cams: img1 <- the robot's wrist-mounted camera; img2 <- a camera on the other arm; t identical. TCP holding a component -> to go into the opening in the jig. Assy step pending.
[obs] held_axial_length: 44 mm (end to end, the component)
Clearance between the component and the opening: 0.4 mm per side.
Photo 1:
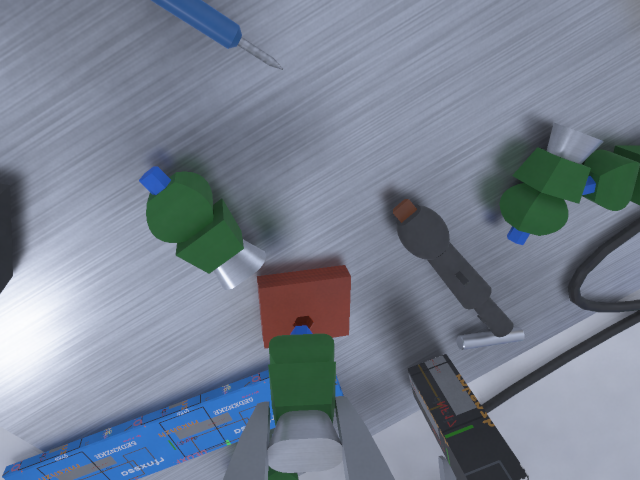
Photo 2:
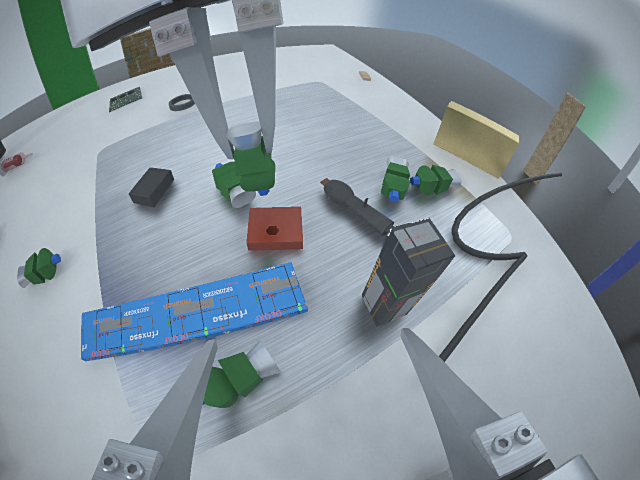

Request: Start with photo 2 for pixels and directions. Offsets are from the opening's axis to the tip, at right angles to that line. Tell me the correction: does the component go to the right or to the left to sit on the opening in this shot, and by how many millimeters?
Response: To the right, 2.7 millimeters

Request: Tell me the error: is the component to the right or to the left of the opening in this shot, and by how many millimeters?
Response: To the left, 2.7 millimeters

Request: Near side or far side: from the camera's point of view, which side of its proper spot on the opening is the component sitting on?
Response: Far side

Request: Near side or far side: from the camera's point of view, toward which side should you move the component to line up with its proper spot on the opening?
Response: Near side

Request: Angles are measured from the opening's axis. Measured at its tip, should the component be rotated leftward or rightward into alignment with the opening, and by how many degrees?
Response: Leftward, 9°

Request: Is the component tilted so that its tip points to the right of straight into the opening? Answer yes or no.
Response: yes

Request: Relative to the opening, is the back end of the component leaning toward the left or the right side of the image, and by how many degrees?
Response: Toward the left side, 9 degrees
